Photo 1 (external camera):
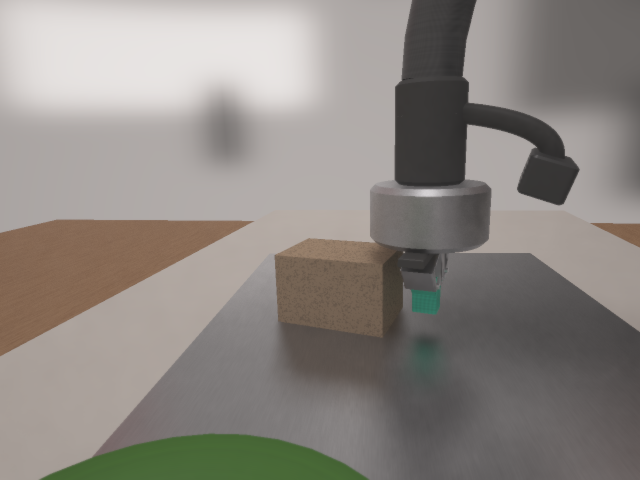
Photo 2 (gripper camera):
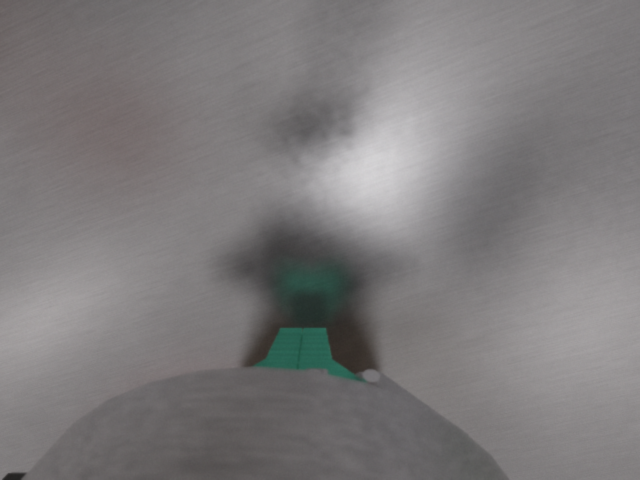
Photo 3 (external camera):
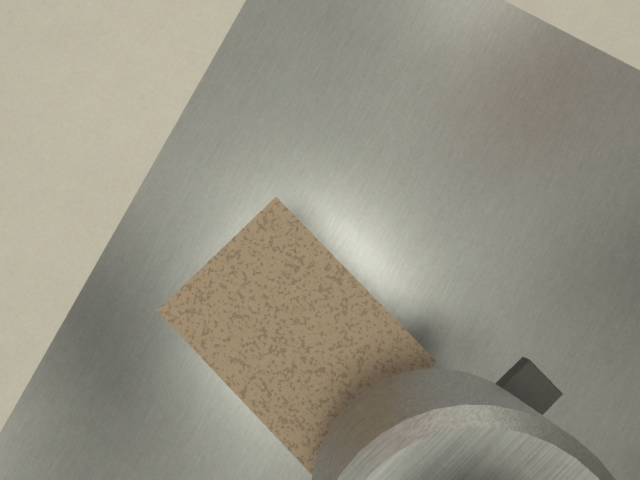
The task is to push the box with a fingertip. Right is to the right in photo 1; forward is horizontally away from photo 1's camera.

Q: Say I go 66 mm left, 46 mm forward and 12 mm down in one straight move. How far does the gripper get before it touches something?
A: About 13 mm
